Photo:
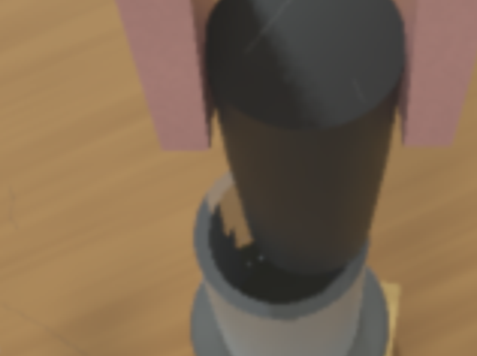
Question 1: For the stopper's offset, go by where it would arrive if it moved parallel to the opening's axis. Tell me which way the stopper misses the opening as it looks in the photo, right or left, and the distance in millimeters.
Right, 3.7 millimeters
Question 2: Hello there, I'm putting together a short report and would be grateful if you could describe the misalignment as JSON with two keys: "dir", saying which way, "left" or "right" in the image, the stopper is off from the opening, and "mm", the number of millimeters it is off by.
{"dir": "right", "mm": 3.7}
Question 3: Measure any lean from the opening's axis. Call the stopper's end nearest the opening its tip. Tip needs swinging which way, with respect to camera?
Away from the camera.
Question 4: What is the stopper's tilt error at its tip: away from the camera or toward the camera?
The tip is off by 4° toward the camera.
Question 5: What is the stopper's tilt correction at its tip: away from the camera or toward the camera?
The tip needs 4° away from the camera.
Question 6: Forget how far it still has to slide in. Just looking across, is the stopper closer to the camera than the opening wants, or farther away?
farther away
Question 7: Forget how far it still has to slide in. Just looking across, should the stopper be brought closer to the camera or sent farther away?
closer
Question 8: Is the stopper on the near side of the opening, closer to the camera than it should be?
No
